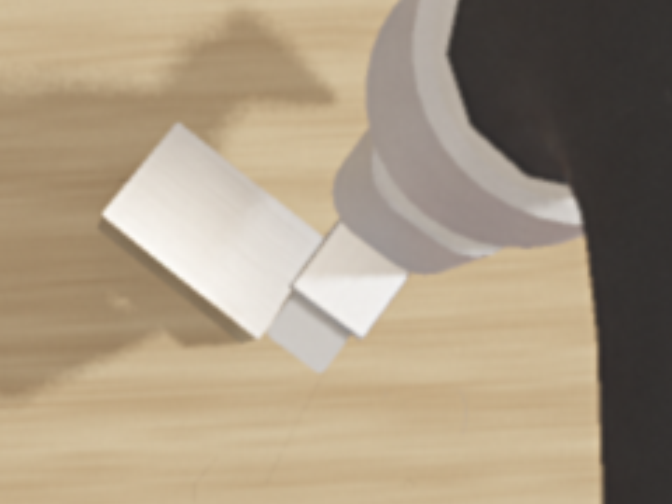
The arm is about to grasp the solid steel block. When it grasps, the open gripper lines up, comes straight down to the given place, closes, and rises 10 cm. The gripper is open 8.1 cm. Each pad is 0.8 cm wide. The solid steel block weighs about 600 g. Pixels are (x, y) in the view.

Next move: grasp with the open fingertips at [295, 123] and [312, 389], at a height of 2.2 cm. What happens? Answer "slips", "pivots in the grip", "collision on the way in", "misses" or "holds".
slips
